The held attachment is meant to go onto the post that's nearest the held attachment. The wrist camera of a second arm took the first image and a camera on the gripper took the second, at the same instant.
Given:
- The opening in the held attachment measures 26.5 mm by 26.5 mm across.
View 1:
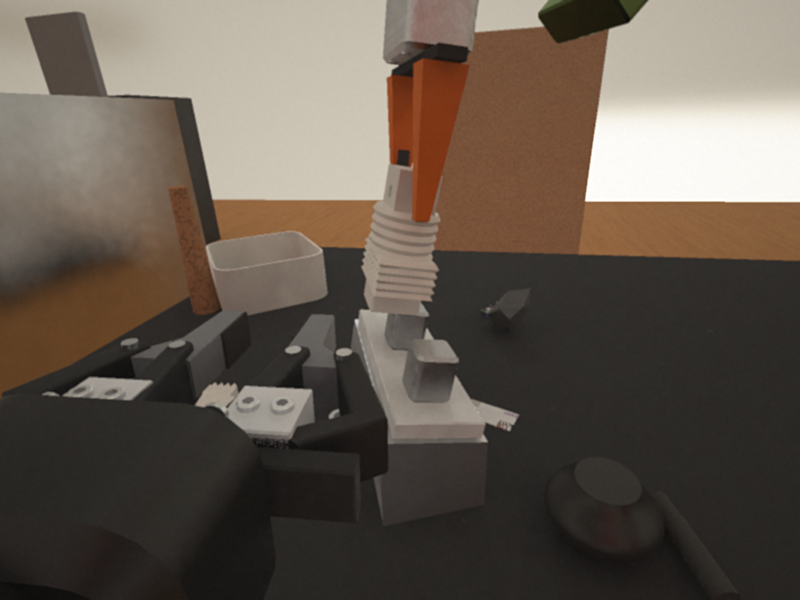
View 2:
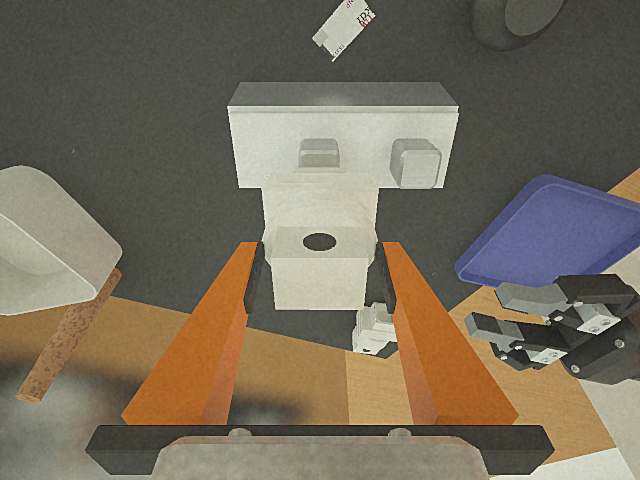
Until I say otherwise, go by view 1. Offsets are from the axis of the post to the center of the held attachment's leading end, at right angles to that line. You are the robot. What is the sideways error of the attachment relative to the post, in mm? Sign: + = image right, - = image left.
-13.1 mm
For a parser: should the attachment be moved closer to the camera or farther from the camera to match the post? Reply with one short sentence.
It should be moved farther from the camera.
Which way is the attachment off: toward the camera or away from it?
Toward the camera, 4.5 mm.
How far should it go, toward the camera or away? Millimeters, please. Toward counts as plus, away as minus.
-4.5 mm
